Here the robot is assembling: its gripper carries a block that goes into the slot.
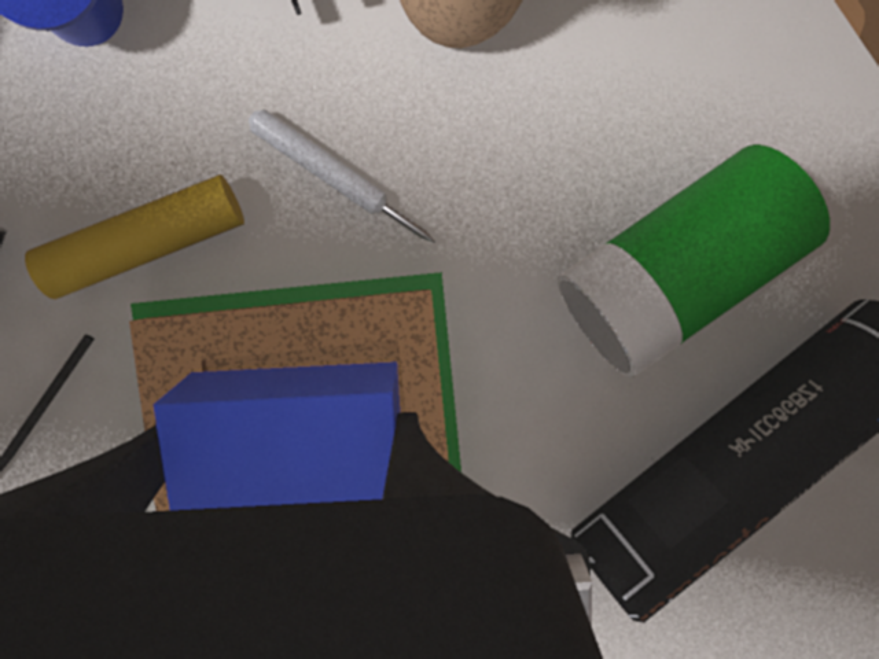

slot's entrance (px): (307, 408)
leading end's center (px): (300, 422)
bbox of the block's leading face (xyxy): [191, 361, 404, 482]
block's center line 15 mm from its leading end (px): (286, 449)
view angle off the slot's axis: 13.0°
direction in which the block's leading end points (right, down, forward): [-0.02, -0.23, 0.97]
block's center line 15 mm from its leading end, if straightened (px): (290, 438)
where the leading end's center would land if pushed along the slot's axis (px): (307, 410)
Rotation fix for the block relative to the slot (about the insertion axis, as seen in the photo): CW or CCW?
CCW
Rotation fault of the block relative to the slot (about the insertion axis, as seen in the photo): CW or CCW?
CW
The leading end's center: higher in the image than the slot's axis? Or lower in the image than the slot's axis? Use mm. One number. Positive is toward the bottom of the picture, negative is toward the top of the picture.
0.7
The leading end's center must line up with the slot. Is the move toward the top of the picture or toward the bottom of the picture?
up
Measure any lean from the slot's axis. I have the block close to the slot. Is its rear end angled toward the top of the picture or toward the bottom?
Bottom
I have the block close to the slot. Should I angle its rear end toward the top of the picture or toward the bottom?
Top
